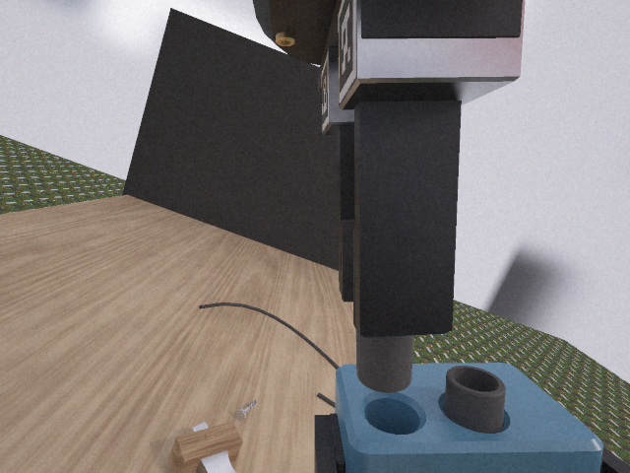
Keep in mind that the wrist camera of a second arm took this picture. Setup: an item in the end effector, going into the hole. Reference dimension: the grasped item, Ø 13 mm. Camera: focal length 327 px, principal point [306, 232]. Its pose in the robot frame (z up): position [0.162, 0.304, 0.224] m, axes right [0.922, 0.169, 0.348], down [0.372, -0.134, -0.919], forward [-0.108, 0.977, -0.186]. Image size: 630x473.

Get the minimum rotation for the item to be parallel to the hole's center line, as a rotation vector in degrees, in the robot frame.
[-6, 2, -2]

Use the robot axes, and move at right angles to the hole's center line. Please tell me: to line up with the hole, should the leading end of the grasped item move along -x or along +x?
+x

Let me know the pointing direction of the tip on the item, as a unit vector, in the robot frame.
[0.38, 0.11, -0.92]

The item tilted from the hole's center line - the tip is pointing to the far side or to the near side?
Far side

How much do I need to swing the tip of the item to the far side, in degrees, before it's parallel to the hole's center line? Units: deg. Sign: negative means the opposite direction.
-6

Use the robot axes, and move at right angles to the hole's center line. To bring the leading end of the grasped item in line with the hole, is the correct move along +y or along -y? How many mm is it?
0.5 mm +y

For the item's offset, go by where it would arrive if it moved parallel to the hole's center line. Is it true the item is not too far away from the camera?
Yes

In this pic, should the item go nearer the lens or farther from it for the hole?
Farther

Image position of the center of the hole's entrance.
[392, 410]

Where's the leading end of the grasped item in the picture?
[383, 373]

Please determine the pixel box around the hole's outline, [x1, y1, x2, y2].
[364, 393, 420, 430]

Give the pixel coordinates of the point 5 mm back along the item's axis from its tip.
[383, 355]

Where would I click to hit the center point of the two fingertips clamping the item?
[385, 311]

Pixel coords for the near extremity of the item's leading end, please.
[382, 392]

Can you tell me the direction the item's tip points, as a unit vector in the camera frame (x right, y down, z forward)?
[0.05, 0.97, 0.23]

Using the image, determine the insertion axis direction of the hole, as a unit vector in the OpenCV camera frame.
[0.00, 0.99, 0.14]

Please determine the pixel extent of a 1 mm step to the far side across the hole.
2.6

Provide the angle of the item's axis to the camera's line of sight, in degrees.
53

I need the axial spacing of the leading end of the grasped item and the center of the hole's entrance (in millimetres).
9.7

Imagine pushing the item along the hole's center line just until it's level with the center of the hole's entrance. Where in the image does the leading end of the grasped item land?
[382, 410]

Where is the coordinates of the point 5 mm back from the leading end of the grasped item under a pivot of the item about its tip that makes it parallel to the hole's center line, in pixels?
[384, 354]

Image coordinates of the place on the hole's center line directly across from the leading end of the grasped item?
[393, 373]
